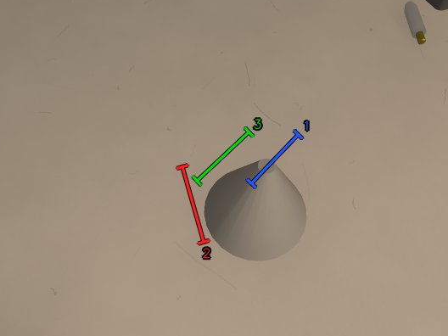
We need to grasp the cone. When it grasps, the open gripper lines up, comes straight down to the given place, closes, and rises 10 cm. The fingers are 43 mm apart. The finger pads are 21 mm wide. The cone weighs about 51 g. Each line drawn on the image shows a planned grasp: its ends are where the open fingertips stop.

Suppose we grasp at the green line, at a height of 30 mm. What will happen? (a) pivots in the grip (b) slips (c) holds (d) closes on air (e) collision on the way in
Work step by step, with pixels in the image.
Open fingertips: (196, 180) and (248, 132)
Way in: clear.
Between the pads: nothing. They close 2 mm to the side of it.
Answer: d
